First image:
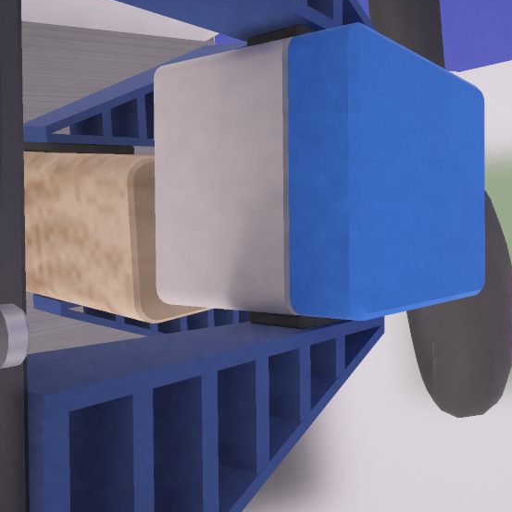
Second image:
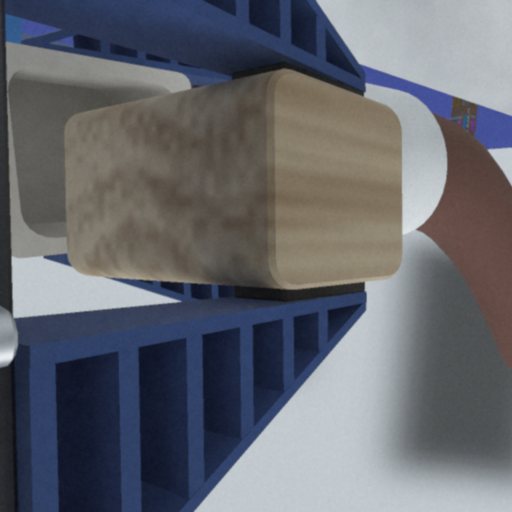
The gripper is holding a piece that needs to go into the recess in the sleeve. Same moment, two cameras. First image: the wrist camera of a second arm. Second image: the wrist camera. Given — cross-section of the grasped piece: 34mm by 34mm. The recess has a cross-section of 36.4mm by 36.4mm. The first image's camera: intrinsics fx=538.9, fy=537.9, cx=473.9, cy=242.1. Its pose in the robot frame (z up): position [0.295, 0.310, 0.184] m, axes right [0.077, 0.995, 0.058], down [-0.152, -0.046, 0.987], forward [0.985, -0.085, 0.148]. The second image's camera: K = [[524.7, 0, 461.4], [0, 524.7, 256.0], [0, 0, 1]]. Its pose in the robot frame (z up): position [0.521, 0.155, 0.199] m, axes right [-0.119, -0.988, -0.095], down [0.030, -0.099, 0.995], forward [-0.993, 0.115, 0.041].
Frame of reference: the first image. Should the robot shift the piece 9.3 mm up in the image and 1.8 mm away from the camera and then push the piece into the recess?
No. Tilt the piece's back end 5° down in the image, pivoting on its tip. Roll it 6° counterclockwise, as seen from its back end. Then make that move, and slide it straight in.
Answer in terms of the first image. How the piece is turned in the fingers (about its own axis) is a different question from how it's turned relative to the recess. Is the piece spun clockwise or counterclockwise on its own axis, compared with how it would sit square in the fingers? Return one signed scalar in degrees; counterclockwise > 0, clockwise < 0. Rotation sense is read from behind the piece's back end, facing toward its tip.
0
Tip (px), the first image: (209, 236)
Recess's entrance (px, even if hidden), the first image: (254, 192)
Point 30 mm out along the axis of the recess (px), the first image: (165, 196)
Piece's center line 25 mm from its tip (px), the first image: (139, 226)
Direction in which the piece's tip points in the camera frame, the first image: [0.90, 0.10, -0.43]
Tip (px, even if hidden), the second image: (148, 199)
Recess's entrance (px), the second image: (108, 156)
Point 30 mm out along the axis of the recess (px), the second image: (188, 159)
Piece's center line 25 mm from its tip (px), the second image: (220, 194)
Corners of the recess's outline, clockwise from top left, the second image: (4, 60), (178, 87), (185, 226), (24, 240)
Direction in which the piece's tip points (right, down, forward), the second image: [-0.88, -0.02, 0.48]
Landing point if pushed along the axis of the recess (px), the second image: (117, 195)
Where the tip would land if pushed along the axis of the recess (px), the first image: (250, 235)
